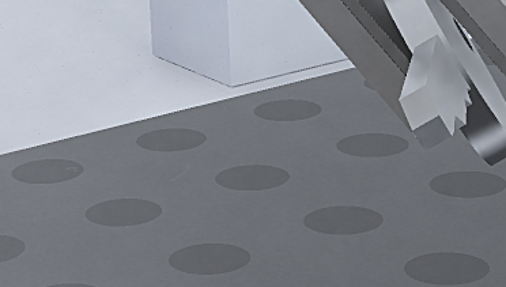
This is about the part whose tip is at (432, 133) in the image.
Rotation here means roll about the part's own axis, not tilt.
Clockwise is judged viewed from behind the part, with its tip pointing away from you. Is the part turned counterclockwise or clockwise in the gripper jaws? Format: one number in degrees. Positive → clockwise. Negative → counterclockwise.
-10

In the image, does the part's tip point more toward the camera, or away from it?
toward

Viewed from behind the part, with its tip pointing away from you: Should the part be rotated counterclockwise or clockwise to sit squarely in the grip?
clockwise

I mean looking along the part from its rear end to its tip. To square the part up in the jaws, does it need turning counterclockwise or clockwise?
clockwise

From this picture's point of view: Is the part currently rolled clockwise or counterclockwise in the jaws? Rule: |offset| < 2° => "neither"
clockwise
